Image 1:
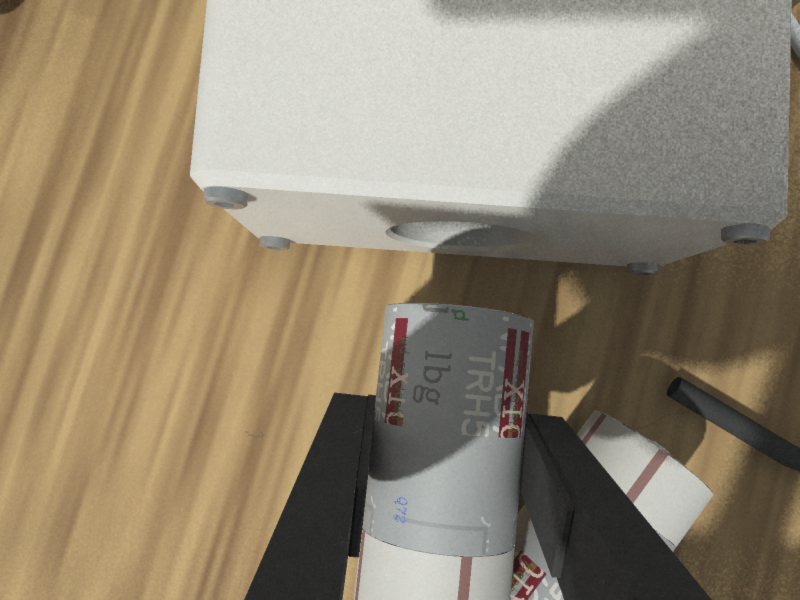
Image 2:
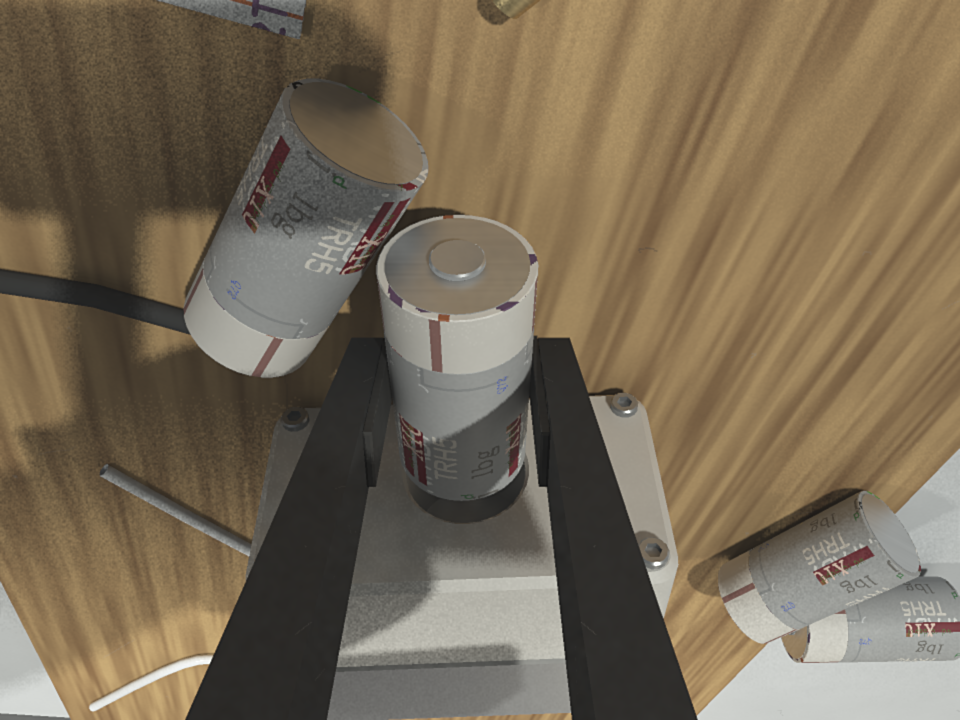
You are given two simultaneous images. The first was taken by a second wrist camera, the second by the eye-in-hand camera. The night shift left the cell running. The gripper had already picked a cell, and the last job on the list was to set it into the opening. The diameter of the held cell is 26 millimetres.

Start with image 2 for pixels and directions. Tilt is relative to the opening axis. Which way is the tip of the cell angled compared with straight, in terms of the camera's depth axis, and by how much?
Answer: Away from the camera, 1.5°

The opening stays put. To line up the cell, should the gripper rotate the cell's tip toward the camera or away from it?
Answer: Rotate the tip 1.5° toward the camera.

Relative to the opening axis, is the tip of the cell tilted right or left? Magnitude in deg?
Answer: Left, 2.1 degrees

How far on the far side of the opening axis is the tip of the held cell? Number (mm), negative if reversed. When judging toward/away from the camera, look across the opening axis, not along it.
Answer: -5

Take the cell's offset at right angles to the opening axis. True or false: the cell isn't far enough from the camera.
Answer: True
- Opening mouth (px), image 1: (461, 237)
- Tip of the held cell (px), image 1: (459, 312)
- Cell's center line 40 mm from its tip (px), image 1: (436, 546)
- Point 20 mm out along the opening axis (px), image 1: (454, 345)
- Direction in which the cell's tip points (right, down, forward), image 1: [0.11, -0.99, 0.11]
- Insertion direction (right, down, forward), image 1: [0.07, -0.99, 0.08]
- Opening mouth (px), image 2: (465, 469)
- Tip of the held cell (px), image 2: (462, 447)
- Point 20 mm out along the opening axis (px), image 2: (460, 411)
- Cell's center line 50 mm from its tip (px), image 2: (457, 263)
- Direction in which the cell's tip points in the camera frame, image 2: [0.00, 0.67, 0.74]
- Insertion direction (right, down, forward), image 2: [0.04, 0.69, 0.72]
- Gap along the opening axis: 14 mm
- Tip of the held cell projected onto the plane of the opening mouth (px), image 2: (466, 487)
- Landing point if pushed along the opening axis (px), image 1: (464, 232)

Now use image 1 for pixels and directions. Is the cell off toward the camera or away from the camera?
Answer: toward the camera

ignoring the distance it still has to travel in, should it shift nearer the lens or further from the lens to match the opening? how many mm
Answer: further from the lens, 5 mm
